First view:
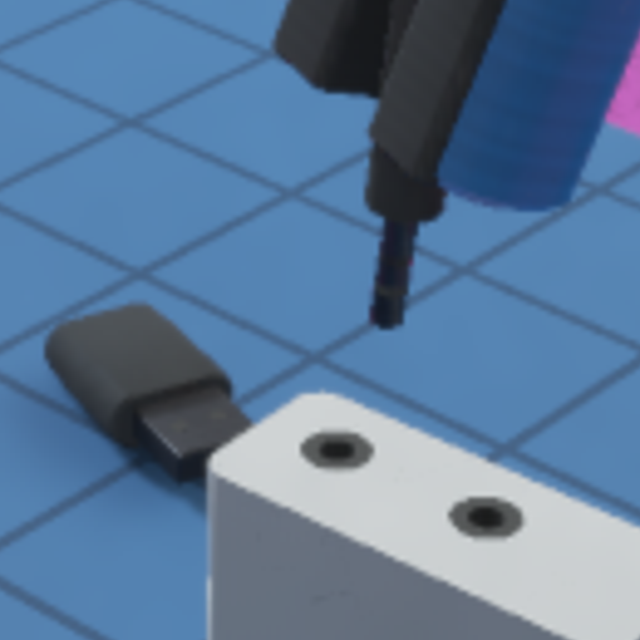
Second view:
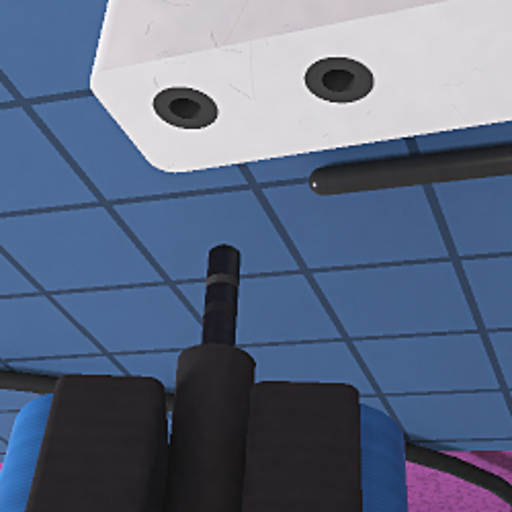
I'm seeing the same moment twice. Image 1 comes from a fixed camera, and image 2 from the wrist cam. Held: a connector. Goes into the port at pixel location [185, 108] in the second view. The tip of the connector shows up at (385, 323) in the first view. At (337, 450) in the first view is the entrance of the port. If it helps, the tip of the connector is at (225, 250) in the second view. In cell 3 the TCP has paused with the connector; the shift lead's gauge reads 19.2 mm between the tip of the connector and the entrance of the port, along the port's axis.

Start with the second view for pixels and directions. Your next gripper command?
Swing the connector's tail end 3.2° to the left and 4.3° further from the camera, pivoting on its leading end. Move the connector 0.0069 m to the left and 0.0017 m further from the camera. Then push it straight in.
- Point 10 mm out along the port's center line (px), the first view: (340, 369)
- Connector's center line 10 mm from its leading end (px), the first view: (398, 238)
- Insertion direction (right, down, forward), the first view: [-0.03, 0.85, 0.52]
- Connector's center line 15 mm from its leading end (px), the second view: (216, 371)
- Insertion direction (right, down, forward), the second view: [0.11, -0.88, 0.45]
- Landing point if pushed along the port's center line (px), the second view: (245, 109)
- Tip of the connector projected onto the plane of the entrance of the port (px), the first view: (377, 482)
